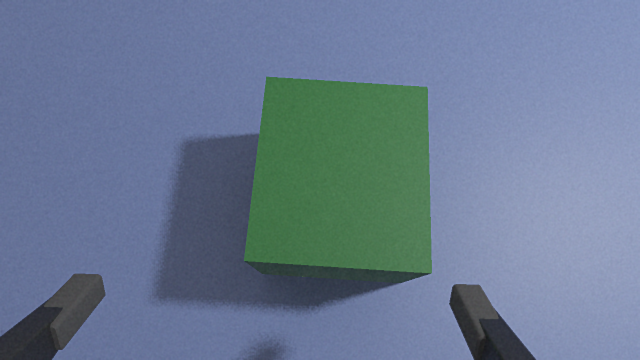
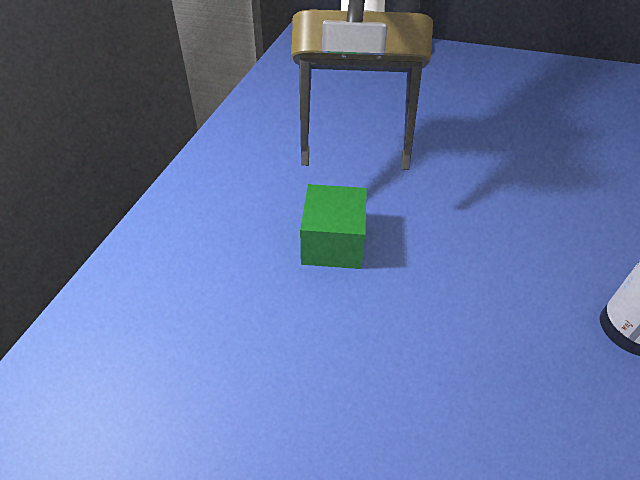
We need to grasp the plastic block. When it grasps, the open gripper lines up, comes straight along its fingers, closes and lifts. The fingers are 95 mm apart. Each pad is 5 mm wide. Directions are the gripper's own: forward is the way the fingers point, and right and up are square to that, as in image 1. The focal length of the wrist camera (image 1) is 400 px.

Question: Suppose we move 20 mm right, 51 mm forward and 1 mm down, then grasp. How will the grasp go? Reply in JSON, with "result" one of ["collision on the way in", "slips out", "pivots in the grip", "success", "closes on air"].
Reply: {"result": "success"}

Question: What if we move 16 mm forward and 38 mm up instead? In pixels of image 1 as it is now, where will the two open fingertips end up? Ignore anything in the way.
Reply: (110, 134) and (453, 144)

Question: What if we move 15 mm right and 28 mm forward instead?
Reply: (190, 235) and (469, 243)

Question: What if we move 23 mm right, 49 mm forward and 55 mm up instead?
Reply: (217, 61) and (498, 70)
